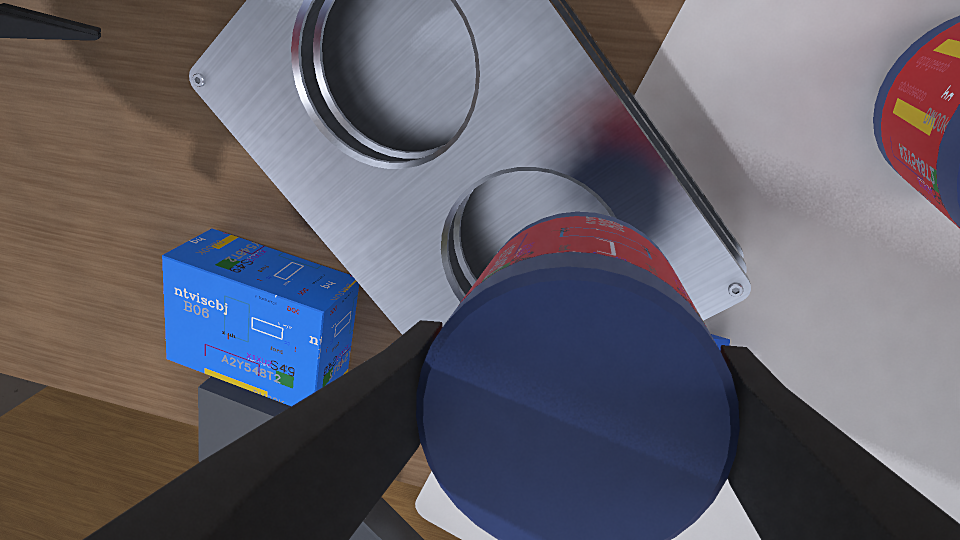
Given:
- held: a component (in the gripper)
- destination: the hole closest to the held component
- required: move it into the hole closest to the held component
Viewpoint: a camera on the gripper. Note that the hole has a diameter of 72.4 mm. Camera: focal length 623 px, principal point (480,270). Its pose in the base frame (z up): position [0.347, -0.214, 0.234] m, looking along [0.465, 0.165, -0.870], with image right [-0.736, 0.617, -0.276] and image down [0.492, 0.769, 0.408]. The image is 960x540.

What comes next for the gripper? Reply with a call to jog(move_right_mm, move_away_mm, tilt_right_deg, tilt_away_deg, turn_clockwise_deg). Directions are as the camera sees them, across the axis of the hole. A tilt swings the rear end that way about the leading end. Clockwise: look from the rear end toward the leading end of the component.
jog(-21.9, 14.2, -2, 13, 0)
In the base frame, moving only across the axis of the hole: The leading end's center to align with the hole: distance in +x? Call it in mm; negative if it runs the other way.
23.8
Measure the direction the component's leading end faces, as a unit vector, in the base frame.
[0.21, 0.09, -0.97]
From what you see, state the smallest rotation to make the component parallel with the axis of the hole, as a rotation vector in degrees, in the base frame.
[-5, 12, 0]
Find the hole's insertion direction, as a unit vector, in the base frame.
[0.00, 0.00, -1.00]
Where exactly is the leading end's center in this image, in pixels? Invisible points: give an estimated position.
(578,308)
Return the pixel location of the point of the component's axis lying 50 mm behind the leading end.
(574,366)
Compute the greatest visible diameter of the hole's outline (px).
181 px
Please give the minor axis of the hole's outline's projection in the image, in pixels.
162 px
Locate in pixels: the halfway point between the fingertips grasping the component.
(573,377)
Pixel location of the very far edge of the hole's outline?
(503,330)
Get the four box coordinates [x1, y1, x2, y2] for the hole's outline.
[445, 172, 623, 338]
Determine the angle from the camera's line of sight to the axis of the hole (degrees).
26°
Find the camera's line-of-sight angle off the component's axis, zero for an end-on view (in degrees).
16°
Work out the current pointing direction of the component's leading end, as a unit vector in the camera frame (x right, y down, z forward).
[0.17, -0.22, 0.96]
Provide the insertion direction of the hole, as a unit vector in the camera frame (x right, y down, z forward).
[0.28, -0.41, 0.87]
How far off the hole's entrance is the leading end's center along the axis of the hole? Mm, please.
48.2 mm
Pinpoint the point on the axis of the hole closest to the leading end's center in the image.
(501,317)
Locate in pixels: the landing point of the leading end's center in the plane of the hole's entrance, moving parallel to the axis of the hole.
(595,250)
